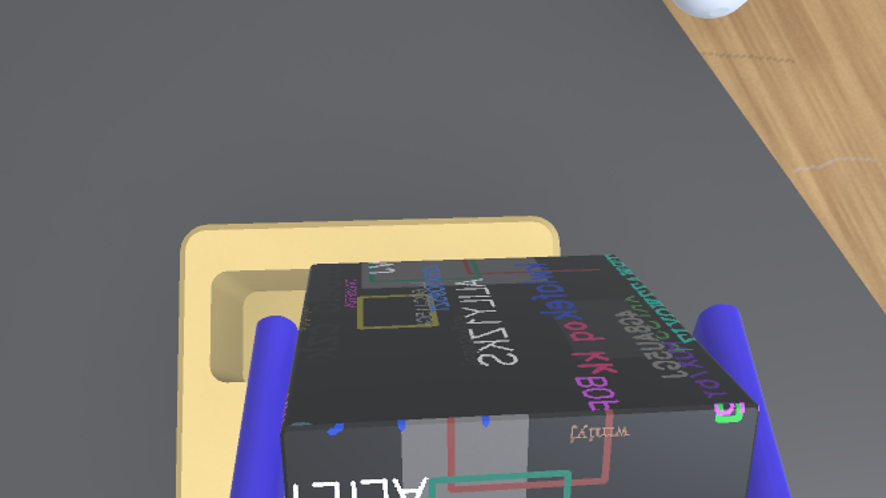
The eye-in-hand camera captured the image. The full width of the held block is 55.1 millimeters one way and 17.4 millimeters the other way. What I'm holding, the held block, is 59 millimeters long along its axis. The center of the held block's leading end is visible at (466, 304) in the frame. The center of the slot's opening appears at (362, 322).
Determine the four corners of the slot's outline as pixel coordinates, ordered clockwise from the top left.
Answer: (211, 271), (511, 263), (515, 374), (209, 383)
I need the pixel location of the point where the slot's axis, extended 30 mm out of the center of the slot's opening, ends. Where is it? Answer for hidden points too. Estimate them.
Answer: (340, 299)
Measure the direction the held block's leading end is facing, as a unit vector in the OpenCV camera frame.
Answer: [-0.11, -0.36, 0.93]
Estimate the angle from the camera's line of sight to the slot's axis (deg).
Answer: 10 deg
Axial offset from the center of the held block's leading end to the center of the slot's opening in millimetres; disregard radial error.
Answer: Unclear when looking along the axis: probably 3 to 21 mm. A side view would help.
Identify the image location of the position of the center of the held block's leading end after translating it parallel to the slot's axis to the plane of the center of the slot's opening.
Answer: (465, 314)
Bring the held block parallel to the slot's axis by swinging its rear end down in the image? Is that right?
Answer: no
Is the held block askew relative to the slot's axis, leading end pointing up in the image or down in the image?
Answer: up
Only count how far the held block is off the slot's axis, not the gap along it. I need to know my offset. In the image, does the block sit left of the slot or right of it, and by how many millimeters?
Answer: Right of it, 20.5 mm
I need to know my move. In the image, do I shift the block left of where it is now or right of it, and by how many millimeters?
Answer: Left of it, 20.5 mm
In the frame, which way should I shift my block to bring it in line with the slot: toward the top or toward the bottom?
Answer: bottom
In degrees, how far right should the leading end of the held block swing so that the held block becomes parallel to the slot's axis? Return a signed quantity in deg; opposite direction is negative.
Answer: 6
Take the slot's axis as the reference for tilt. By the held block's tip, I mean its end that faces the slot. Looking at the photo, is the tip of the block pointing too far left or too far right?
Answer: It's pointing too far left.
